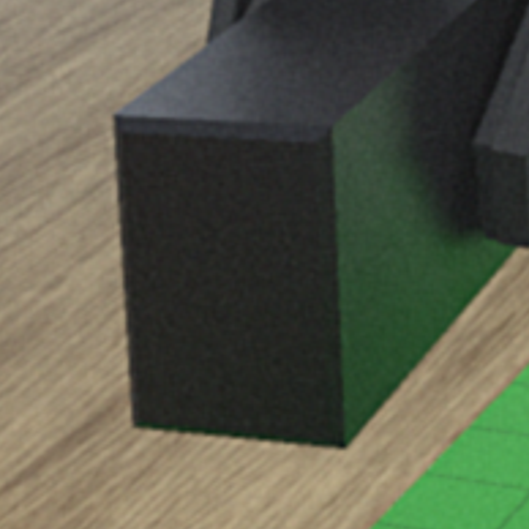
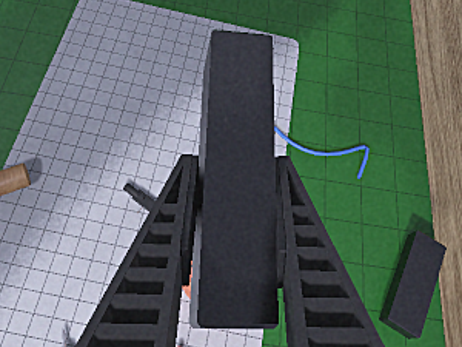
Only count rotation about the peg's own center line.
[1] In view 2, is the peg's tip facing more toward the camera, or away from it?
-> Away
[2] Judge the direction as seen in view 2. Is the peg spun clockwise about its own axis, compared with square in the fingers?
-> Yes
